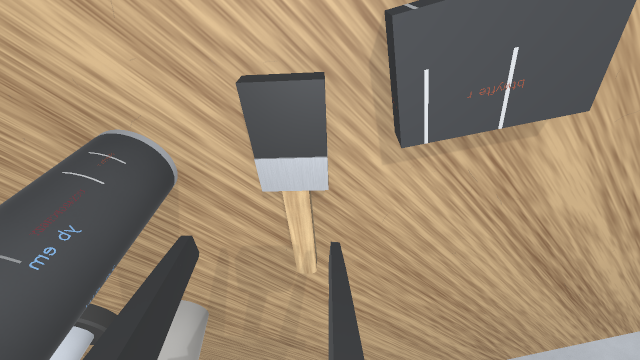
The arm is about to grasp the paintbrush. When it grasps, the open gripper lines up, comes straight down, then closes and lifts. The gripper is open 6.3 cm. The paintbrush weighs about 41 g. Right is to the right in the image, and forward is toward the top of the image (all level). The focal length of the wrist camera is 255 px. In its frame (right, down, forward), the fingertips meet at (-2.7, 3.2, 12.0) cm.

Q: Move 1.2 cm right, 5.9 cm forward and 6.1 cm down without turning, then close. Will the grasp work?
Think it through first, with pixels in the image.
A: Open fingertips: (232, 74) and (355, 80)
Their height above the table: 0.5 cm
Way in: clear.
The fingers overlap it by 0.7 cm from their tips.
Width at the pads: 4.3 cm
Once gripped, the pads press on it head-on.
Weight: about 41 g
Center of mass: (296, 183), 6.8 cm horizontally from the middle of where it's gripped
The pads can hold that.
Answer: Yes.

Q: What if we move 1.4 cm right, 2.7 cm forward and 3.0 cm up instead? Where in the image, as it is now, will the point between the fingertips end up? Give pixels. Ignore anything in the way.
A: (277, 276)

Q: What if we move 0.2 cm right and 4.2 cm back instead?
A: (276, 291)
